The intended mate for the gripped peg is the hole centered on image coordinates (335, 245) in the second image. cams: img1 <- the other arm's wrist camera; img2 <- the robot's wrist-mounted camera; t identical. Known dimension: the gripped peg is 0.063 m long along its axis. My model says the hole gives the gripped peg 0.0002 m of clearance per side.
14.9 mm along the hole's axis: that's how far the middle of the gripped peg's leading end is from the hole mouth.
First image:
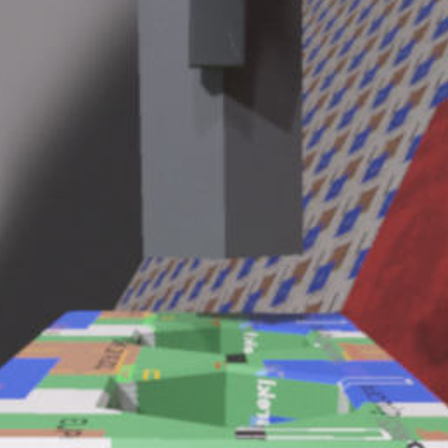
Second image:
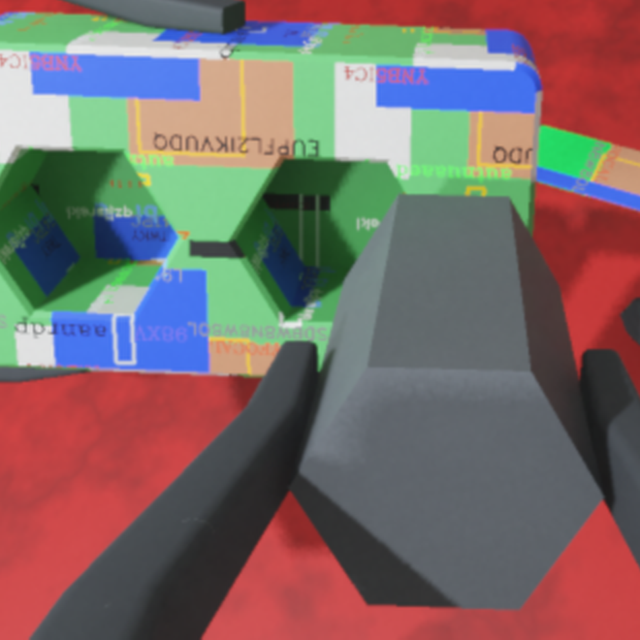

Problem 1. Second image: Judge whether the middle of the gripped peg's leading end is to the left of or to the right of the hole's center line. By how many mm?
Right, 22.4 mm
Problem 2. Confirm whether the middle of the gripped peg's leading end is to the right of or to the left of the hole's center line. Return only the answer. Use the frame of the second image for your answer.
Right
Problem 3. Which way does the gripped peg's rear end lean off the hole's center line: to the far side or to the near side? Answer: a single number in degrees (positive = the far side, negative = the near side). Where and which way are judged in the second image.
-1
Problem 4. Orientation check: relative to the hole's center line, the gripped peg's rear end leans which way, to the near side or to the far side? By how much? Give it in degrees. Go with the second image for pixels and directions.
Near side, 1 degree
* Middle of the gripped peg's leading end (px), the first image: [221, 253]
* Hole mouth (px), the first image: [222, 336]
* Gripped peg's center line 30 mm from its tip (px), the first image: [220, 113]
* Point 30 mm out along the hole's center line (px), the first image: [224, 182]
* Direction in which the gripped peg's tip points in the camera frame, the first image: [0.01, 0.99, 0.11]
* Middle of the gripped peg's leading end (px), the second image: [451, 283]
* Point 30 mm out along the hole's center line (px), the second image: [314, 316]
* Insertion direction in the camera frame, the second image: [0.02, -0.30, 0.95]
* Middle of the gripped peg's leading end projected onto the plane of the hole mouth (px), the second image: [452, 250]
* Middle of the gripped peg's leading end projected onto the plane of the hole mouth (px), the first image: [221, 320]
